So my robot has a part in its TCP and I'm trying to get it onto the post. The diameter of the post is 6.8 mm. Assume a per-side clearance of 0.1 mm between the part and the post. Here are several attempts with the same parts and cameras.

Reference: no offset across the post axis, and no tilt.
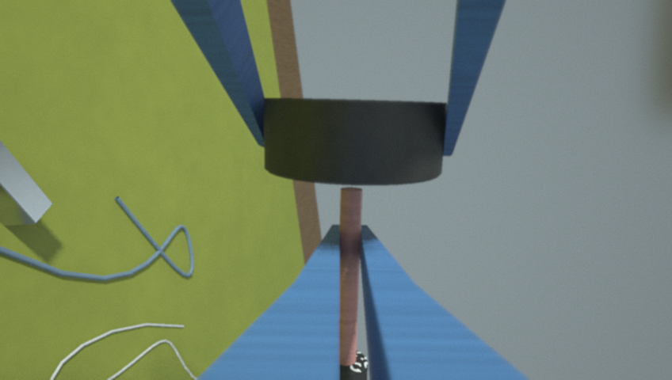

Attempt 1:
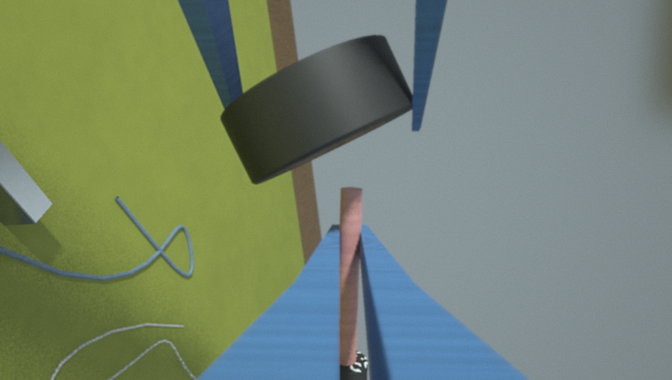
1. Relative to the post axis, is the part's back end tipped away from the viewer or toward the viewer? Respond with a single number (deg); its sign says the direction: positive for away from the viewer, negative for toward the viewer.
+7

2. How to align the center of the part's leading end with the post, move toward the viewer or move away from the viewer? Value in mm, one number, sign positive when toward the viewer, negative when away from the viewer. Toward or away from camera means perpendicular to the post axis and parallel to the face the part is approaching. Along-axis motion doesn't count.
-2.5

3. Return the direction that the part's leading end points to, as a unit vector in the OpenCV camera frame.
[0.44, 0.90, 0.06]

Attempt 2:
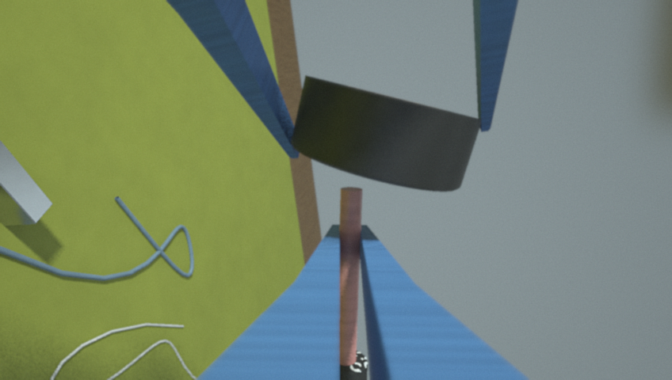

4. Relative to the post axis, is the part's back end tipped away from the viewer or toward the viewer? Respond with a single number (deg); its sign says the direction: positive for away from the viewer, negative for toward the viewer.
-2

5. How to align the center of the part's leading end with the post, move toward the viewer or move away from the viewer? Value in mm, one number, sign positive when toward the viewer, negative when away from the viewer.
+2.4

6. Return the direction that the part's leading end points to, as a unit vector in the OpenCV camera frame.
[-0.24, 0.94, 0.24]

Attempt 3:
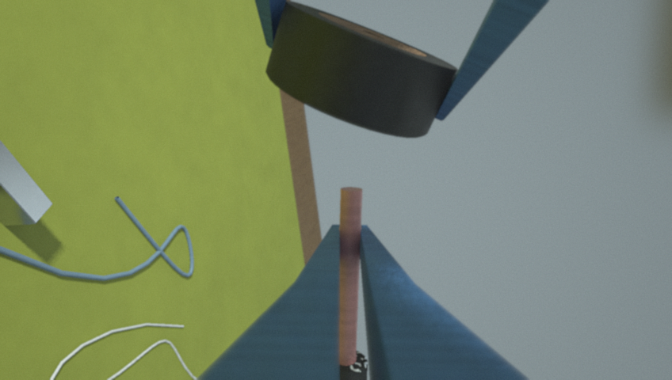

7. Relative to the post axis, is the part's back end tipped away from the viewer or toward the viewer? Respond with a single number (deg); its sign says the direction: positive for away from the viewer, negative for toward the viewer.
-13

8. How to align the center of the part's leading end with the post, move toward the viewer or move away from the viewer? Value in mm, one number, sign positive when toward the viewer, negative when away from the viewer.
+6.6

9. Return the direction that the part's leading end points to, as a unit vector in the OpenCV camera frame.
[-0.34, 0.85, 0.40]

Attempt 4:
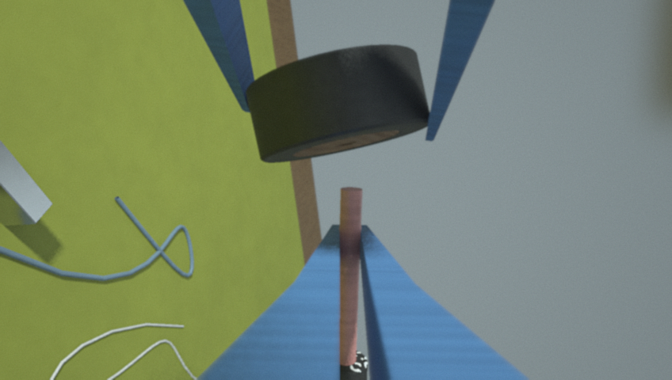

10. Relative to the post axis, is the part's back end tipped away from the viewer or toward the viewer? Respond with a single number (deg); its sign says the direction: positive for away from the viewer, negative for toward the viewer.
+11

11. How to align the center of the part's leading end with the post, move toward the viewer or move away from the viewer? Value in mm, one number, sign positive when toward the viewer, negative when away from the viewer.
+2.9

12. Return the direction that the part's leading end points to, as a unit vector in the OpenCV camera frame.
[0.21, 0.98, 0.00]

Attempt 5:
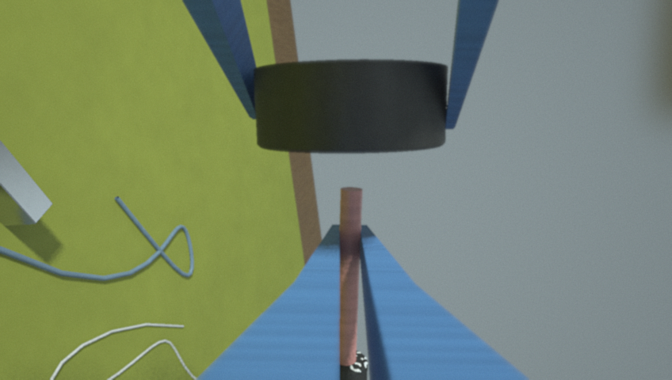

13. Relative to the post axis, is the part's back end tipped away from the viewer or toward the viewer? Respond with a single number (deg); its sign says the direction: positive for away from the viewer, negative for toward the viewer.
+1

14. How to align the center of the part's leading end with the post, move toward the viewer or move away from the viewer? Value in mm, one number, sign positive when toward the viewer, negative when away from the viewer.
-5.6

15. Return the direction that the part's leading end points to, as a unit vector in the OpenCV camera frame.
[0.01, 0.98, 0.18]

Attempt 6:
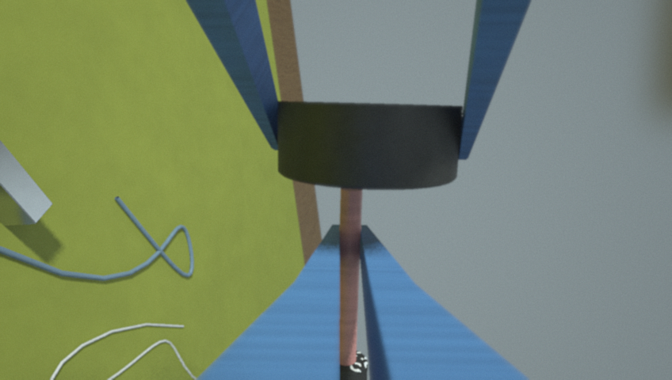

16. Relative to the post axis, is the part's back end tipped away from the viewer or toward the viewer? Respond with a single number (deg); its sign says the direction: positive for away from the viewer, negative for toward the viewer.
0

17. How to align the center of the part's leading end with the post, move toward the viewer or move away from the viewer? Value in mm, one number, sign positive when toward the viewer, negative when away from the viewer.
-0.8

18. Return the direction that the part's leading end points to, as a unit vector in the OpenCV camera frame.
[-0.03, 0.98, 0.20]

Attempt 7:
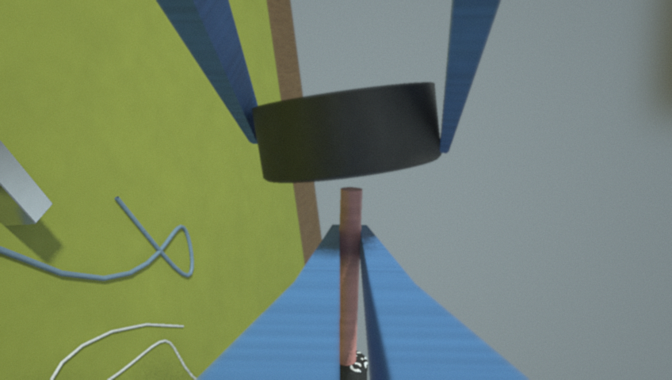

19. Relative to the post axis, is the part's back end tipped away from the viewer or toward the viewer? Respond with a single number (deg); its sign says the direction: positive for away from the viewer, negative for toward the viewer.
+2

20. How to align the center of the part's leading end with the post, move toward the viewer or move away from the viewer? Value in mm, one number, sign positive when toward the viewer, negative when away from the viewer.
-1.4

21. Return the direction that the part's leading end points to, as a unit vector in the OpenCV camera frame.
[0.13, 0.98, 0.15]
